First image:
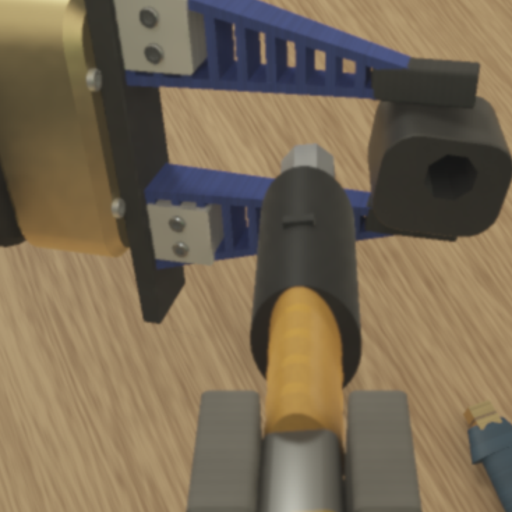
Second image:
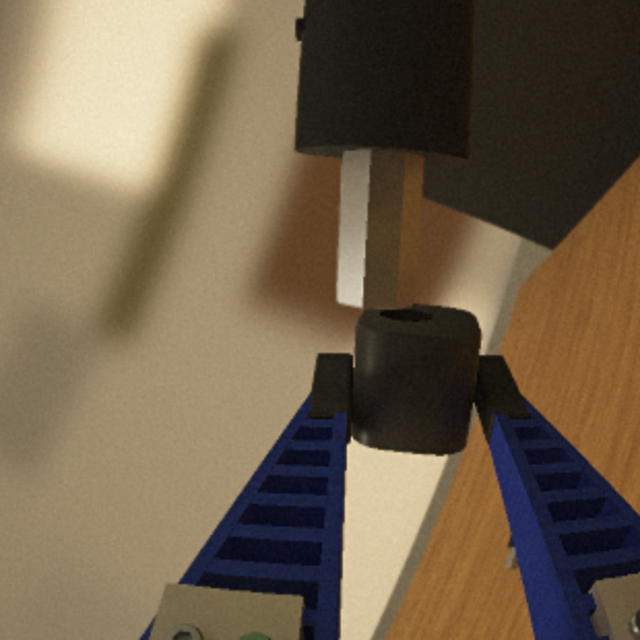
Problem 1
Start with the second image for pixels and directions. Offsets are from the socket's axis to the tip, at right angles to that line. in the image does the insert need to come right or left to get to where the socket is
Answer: right
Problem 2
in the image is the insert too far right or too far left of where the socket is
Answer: too far left
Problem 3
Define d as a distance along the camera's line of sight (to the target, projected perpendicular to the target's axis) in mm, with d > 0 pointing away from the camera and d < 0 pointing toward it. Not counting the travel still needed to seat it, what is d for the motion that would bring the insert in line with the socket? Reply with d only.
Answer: 32
